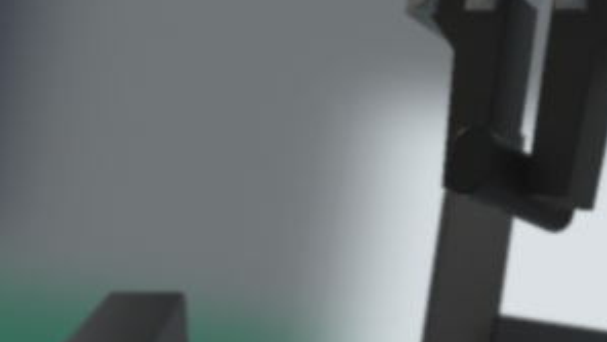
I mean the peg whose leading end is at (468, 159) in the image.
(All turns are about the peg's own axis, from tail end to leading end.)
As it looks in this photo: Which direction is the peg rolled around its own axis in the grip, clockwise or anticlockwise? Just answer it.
clockwise
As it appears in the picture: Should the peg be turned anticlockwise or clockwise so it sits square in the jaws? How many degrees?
anticlockwise, 9 degrees
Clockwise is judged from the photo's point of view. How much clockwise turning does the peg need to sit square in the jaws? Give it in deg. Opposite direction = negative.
-9
